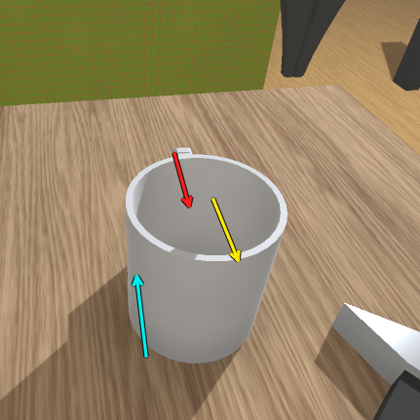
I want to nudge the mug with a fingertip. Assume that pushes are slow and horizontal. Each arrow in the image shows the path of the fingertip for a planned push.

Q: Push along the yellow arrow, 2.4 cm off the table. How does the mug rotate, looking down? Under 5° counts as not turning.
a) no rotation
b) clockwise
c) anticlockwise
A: b
